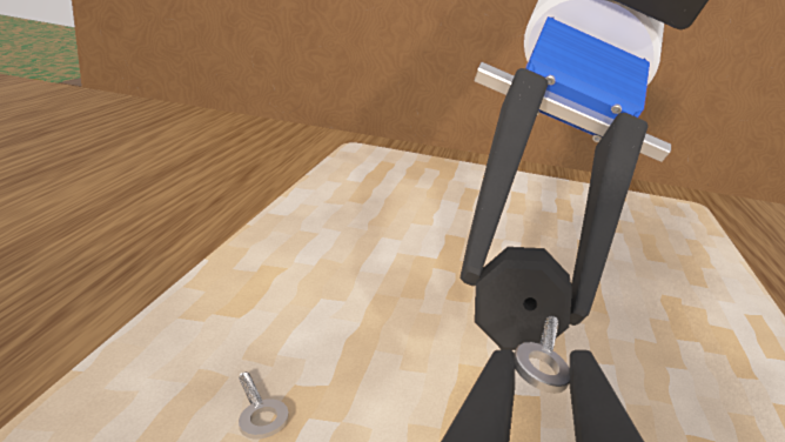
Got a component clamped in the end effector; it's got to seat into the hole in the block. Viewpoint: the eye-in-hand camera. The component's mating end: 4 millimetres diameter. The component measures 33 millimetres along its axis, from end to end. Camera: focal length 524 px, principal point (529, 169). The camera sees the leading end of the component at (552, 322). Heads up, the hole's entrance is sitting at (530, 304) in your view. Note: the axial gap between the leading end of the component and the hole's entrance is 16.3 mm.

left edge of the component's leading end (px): (545, 321)
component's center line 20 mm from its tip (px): (544, 356)
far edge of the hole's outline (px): (530, 310)
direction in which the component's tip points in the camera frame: [0.14, -0.18, 0.97]
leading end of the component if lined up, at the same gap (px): (529, 327)
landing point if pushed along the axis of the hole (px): (551, 299)
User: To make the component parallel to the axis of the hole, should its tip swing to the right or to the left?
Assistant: left
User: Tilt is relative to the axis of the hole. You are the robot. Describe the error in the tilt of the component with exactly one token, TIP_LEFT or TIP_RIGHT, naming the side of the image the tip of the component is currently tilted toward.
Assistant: TIP_RIGHT
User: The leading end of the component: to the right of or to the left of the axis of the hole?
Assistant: right
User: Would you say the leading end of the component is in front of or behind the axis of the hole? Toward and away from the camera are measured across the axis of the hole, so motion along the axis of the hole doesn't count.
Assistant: in front
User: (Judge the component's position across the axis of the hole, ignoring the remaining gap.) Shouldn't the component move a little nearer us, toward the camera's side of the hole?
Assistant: No
